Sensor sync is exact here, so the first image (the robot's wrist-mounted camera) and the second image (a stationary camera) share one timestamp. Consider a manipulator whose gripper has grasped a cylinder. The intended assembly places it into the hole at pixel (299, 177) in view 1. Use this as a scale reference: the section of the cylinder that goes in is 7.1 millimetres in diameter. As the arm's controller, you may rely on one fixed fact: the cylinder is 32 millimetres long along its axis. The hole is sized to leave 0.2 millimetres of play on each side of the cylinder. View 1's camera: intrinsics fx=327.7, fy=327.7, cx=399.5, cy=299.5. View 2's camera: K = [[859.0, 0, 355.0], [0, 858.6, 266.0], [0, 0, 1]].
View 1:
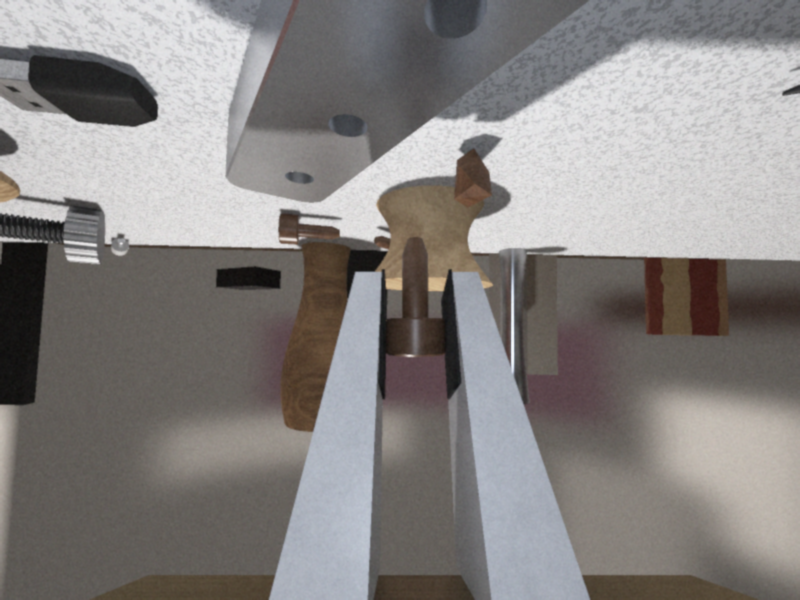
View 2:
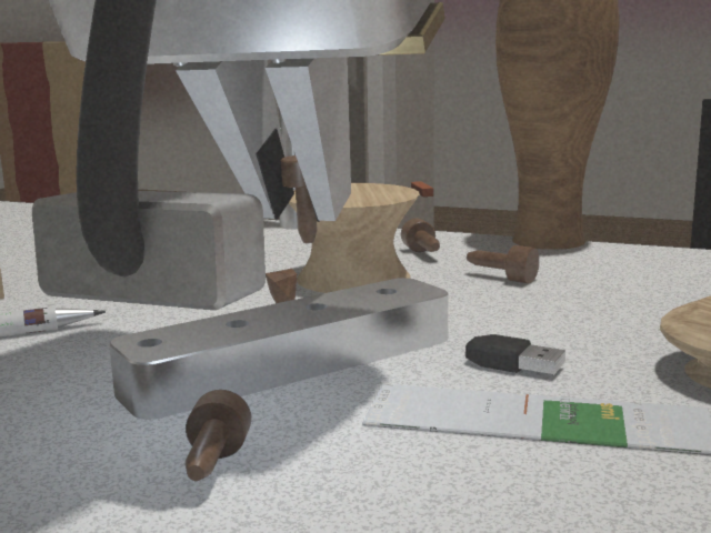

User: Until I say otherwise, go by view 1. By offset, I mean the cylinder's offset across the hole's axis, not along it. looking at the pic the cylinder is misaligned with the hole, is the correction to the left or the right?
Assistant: to the left
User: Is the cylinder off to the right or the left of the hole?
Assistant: It's off to the right.
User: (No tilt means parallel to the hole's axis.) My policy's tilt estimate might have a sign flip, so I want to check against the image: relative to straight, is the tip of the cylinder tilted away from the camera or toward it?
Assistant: The tip is tilted away from the camera.
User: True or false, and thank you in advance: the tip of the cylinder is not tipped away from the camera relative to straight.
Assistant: False
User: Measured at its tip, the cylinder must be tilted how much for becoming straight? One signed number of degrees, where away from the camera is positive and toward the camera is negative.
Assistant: -2°
